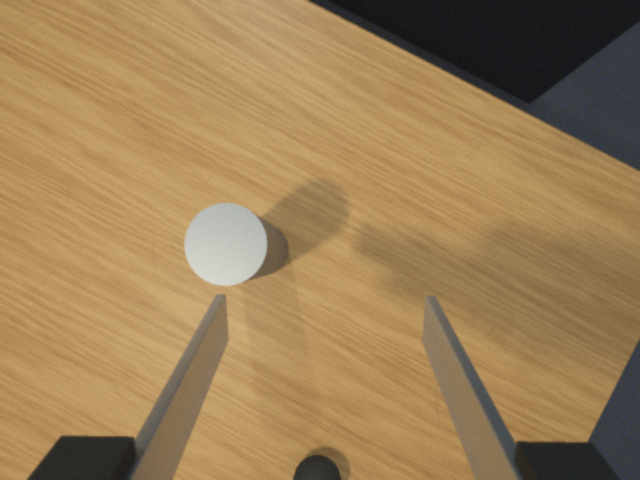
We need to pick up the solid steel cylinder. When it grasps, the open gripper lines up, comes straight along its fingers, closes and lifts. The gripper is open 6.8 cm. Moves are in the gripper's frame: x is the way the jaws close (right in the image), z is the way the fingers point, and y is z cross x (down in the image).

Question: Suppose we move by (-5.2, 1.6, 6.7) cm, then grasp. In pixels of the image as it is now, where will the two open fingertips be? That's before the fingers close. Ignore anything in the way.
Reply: (154, 281) and (289, 283)

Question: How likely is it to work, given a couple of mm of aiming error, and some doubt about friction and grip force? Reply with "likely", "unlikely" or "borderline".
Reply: borderline

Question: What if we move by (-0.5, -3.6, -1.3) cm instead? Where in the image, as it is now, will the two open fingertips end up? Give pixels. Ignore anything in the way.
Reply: (194, 227) and (423, 228)

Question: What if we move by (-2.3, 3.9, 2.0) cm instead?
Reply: (188, 379) and (351, 381)
